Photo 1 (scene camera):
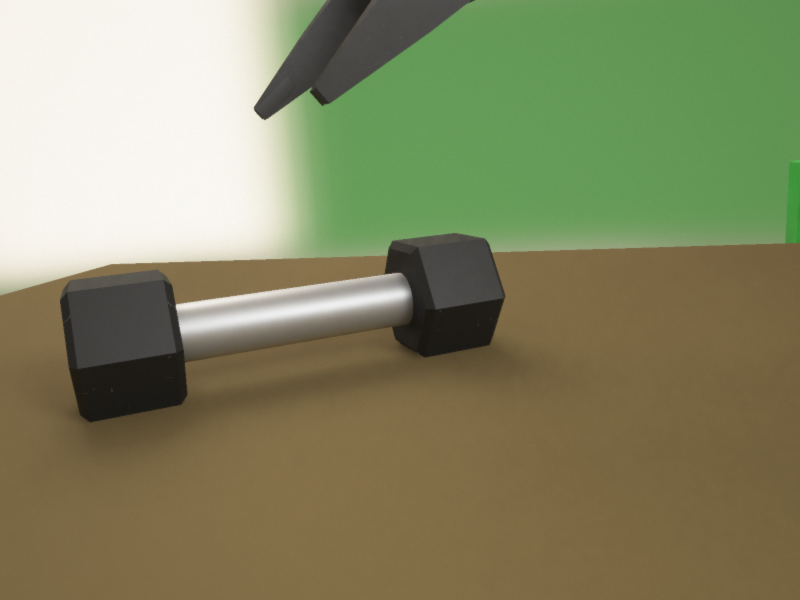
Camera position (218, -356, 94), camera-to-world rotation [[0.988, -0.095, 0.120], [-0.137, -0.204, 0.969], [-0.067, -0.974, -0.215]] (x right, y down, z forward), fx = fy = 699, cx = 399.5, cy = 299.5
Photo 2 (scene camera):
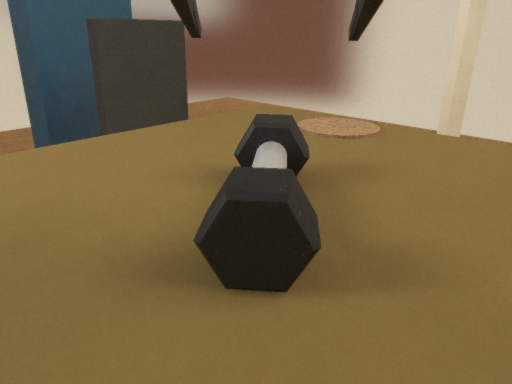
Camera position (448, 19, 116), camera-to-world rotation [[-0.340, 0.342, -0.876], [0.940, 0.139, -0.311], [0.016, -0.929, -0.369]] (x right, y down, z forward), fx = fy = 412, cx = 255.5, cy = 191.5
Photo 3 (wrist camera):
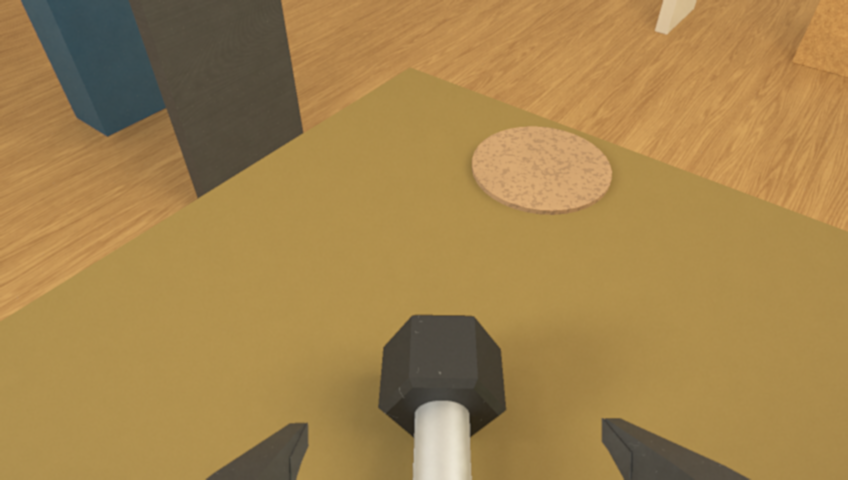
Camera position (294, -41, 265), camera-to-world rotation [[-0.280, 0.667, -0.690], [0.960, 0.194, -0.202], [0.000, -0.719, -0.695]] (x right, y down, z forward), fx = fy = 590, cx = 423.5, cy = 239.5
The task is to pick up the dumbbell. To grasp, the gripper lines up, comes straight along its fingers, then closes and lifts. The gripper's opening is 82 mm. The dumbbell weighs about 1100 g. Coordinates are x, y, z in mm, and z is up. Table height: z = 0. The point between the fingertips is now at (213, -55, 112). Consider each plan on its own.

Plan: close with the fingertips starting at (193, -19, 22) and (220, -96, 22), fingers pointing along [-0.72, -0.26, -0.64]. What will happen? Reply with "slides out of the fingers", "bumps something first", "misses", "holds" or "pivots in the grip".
holds

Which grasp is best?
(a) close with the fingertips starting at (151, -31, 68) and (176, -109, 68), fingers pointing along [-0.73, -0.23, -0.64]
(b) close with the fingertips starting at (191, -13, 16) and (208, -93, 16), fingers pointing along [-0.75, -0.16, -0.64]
(b)

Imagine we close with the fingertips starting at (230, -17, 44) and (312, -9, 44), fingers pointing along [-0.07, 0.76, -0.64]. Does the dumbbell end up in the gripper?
No.

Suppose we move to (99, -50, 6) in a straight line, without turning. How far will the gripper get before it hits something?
About 96 mm

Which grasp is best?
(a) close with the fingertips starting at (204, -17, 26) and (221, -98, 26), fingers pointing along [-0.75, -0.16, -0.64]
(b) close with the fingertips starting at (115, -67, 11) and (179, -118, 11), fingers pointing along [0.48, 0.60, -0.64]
(a)

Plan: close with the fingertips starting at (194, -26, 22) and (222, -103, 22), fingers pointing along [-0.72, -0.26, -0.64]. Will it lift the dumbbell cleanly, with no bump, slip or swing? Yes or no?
Yes

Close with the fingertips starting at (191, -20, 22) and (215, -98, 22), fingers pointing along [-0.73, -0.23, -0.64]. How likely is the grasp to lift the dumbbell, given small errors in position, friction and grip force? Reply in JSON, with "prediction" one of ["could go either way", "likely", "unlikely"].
{"prediction": "likely"}

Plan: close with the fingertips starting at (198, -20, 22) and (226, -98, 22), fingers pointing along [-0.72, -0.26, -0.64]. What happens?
It's held firmly, and lifts cleanly.

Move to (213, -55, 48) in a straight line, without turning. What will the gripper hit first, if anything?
Nothing

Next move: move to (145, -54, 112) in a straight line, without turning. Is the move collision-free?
Yes.
